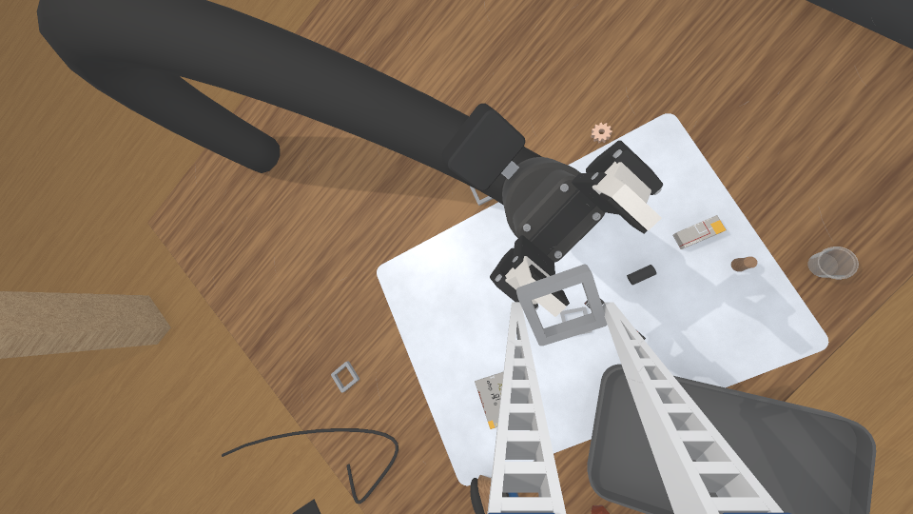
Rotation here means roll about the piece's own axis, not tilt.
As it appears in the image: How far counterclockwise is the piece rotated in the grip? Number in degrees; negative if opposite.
24

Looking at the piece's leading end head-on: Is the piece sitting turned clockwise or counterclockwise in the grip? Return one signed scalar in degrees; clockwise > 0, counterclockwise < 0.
24
